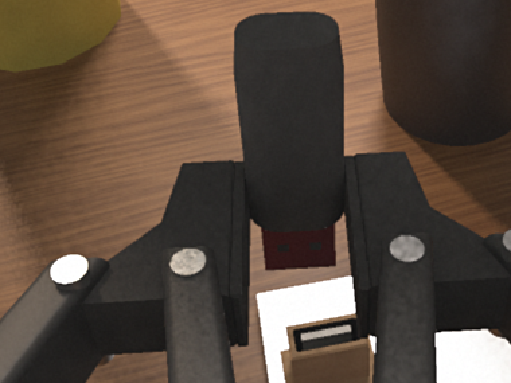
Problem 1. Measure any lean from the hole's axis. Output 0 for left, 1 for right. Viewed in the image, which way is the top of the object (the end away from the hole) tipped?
1
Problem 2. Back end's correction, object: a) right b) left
b
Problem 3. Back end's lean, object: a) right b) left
a
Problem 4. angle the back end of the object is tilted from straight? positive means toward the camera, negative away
-6°
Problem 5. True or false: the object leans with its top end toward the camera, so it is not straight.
False
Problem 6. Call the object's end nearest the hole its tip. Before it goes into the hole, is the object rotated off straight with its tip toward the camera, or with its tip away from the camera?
It's rotated with its tip toward the camera.
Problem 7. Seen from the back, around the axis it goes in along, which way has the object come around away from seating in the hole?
Clockwise
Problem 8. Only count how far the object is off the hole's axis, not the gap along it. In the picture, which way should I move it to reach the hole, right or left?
right
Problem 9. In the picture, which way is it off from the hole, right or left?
left
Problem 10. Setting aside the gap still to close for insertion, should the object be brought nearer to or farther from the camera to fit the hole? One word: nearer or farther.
nearer
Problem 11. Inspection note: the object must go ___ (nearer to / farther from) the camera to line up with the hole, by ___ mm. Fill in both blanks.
Nearer to, 2.4 mm
